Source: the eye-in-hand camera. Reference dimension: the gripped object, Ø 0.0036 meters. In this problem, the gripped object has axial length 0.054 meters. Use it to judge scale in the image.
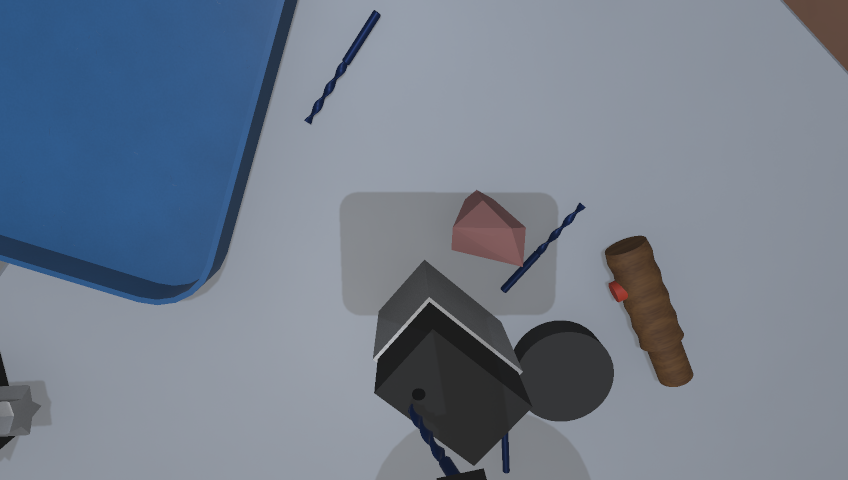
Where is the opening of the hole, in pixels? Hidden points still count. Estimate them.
(418, 394)

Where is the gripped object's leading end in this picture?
(410, 408)

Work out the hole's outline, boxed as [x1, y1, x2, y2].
[411, 388, 425, 400]

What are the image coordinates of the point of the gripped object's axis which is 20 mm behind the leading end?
(432, 442)

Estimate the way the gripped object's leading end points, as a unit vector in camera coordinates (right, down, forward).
[-0.34, -0.20, 0.92]

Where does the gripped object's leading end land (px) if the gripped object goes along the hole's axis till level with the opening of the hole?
(410, 393)

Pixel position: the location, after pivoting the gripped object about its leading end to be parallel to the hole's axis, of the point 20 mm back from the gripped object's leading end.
(411, 447)

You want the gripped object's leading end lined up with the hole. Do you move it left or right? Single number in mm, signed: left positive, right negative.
-2.8

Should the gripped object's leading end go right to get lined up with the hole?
yes

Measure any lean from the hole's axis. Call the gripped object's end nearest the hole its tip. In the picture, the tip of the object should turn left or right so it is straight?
right

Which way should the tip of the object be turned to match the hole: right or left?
Right
